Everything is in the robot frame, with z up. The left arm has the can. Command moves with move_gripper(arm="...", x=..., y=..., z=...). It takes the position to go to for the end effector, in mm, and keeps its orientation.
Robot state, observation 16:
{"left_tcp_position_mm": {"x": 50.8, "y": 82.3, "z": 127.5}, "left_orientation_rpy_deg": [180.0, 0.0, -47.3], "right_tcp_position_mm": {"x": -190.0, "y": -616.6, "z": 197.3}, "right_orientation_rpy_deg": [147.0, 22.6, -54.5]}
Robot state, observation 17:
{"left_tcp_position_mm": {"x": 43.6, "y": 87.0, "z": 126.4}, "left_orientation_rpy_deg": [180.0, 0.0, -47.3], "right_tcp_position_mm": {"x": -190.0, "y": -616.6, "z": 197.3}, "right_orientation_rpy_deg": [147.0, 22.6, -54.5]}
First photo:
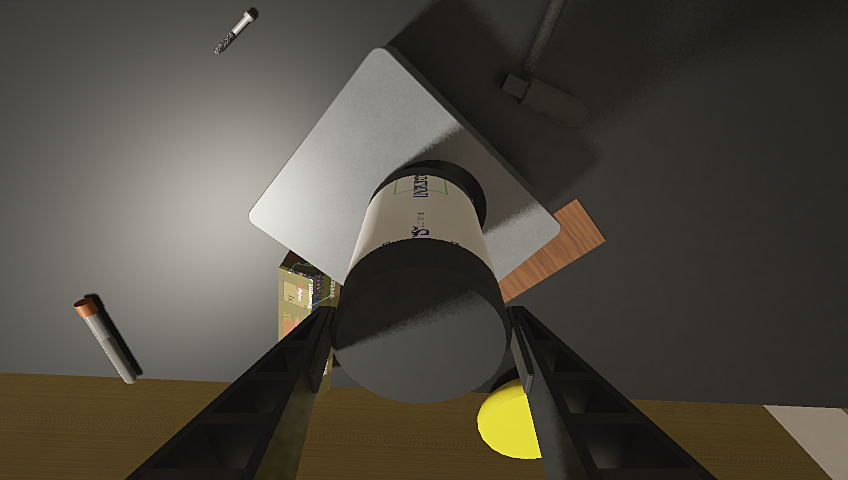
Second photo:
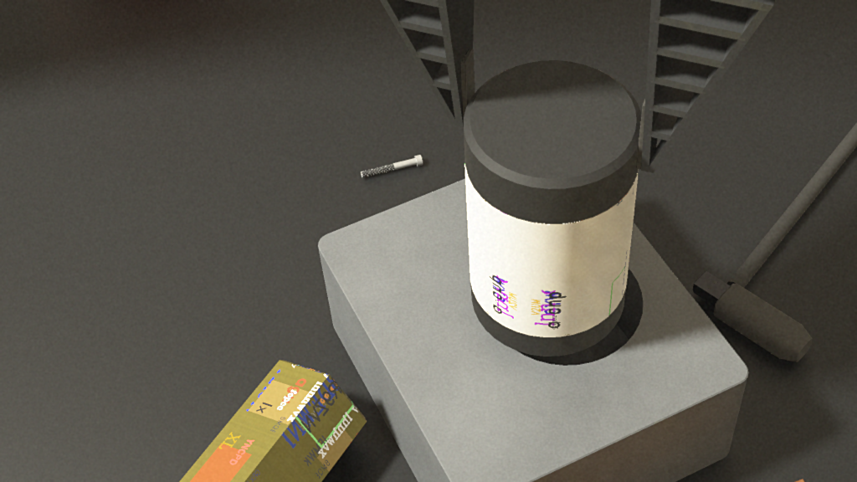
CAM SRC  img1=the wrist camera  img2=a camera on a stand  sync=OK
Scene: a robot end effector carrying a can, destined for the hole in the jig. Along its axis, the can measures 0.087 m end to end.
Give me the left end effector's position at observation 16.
{"x": 50.8, "y": 82.3, "z": 127.5}
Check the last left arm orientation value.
[180.0, 0.0, -47.3]
